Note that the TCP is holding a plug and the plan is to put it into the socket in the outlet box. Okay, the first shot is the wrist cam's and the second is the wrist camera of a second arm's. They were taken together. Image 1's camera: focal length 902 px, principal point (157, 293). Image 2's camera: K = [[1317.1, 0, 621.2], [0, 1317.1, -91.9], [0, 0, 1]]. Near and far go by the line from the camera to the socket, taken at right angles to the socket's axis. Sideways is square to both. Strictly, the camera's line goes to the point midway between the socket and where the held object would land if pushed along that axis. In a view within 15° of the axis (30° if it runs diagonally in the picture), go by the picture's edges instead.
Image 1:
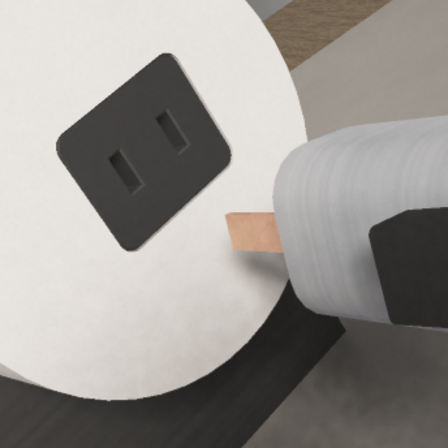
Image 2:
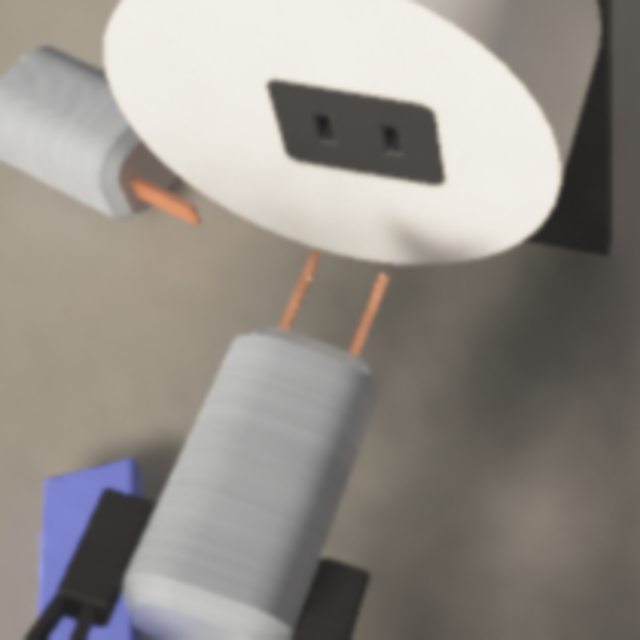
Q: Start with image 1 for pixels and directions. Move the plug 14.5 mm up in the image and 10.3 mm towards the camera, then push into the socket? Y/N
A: No. Tilt the plug's tail end 3 degrees up in the image, pivoting on its leading end. Roll it 19 degrees counterclockwise, as seen from its tail end. Then make that move, and guide it straight in.
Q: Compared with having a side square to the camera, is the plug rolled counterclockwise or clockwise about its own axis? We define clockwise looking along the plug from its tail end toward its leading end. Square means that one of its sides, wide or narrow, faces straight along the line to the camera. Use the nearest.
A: Counterclockwise
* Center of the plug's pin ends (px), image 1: (258, 219)
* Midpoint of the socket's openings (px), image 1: (150, 151)
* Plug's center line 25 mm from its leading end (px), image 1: (361, 220)
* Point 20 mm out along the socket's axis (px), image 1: (212, 138)
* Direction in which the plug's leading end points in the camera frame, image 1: [-0.53, -0.08, 0.85]
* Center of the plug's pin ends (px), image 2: (348, 269)
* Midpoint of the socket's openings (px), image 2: (357, 135)
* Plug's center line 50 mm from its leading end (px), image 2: (229, 556)
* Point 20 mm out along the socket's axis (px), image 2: (316, 228)
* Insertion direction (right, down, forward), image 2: [0.20, -0.67, 0.72]
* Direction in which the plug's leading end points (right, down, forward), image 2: [0.22, -0.70, 0.68]
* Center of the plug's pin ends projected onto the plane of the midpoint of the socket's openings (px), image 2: (378, 194)
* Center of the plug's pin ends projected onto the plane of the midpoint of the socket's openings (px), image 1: (206, 222)
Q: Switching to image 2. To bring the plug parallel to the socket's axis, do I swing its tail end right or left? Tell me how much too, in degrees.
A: 0 degrees
